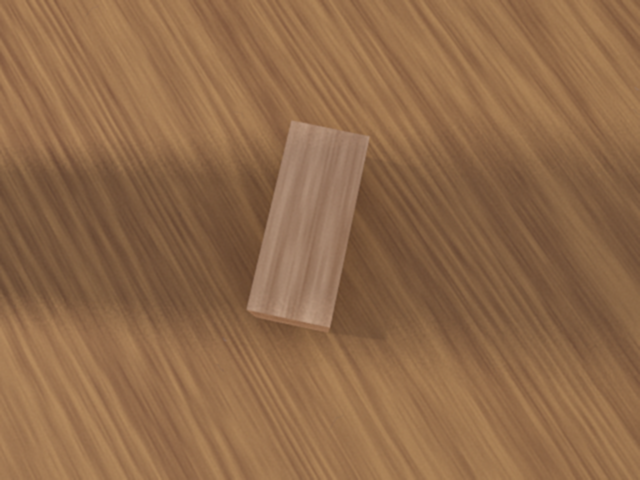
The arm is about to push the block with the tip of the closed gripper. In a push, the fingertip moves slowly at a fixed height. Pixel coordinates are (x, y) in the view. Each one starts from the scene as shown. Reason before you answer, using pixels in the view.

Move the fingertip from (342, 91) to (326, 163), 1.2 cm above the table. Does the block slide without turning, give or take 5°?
Center of mass: (310, 230)
The line of the push goes through the center of mass.
That leaves almost no lever to turn it.
Answer: Yes.

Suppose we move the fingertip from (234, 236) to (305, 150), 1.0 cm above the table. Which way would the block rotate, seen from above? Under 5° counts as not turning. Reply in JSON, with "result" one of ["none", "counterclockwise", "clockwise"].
Center of mass: (310, 230)
Looking along the push, its line passes 2.4 cm left of the center of mass.
Pushing on the left turns it clockwise.
Answer: {"result": "clockwise"}

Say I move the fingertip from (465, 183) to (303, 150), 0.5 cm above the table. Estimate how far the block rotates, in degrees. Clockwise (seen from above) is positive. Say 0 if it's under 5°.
Center of mass: (310, 230)
Looking along the push, its line passes 3.7 cm right of the center of mass.
Pushing on the right turns it counterclockwise.
Answer: -37

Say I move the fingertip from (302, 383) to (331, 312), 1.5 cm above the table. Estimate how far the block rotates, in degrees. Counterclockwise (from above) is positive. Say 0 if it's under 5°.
Center of mass: (310, 230)
Looking along the push, its line passes 2.0 cm right of the center of mass.
Pushing on the right turns it counterclockwise.
Answer: 14

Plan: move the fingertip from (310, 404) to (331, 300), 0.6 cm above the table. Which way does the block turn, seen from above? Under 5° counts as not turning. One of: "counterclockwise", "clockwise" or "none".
Center of mass: (310, 230)
Looking along the push, its line passes 1.4 cm right of the center of mass.
Pushing on the right turns it counterclockwise.
Answer: counterclockwise
